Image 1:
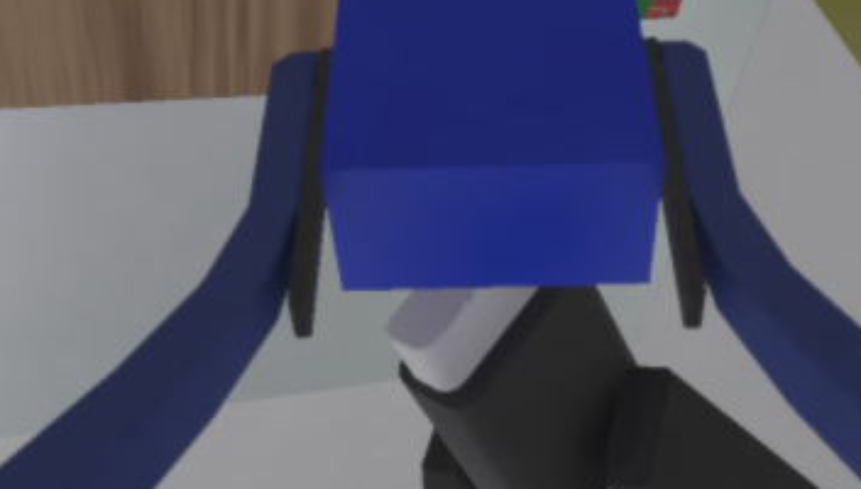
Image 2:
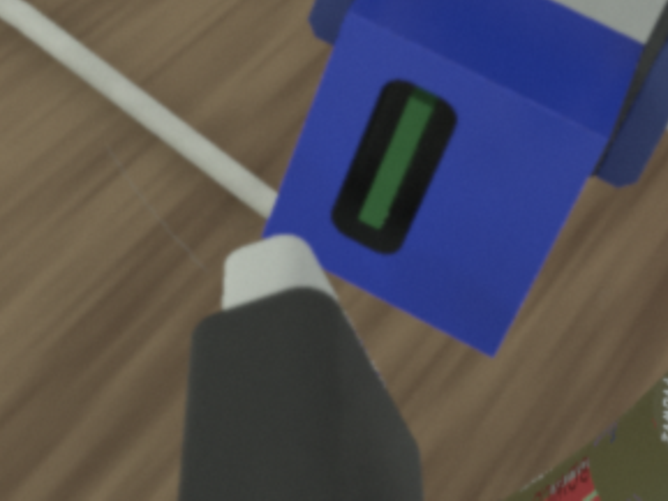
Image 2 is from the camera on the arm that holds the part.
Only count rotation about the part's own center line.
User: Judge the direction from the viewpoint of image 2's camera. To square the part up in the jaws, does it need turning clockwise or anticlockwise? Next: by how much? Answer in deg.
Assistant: clockwise, 23°
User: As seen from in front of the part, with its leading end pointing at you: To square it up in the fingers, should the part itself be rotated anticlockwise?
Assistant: yes
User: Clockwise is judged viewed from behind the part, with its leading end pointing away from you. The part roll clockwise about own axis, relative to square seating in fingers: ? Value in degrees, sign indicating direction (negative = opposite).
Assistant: -23
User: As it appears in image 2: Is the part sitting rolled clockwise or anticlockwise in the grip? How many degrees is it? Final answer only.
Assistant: anticlockwise, 23°
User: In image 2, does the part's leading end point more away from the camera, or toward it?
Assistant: away
